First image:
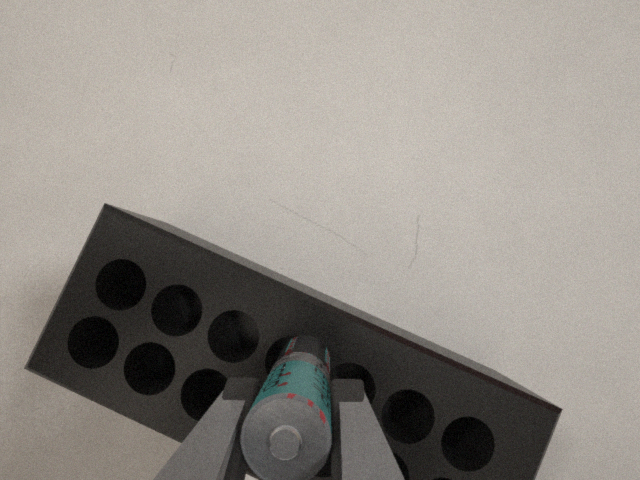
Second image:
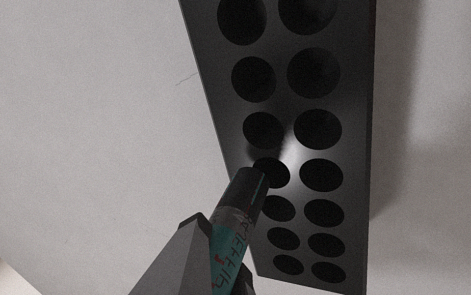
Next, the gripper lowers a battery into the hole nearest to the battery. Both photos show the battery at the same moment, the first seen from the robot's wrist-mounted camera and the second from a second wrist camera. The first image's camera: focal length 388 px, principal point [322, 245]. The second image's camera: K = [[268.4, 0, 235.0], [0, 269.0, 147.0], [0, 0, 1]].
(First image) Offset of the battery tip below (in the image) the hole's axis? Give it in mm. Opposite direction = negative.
-2.8
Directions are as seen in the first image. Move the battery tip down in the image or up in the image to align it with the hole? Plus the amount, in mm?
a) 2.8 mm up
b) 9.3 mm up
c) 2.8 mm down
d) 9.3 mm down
c
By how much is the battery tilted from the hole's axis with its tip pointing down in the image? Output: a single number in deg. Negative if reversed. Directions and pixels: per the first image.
-1
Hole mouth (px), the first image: [290, 362]
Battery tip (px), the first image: [304, 360]
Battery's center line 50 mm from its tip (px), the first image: [285, 440]
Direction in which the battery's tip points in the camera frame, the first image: [0.02, 0.05, 1.00]
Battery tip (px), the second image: [251, 181]
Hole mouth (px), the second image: [270, 173]
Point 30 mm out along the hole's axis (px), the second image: [247, 229]
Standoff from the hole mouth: 9.6 mm
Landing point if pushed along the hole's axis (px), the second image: [258, 166]
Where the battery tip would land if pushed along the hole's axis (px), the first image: [306, 353]
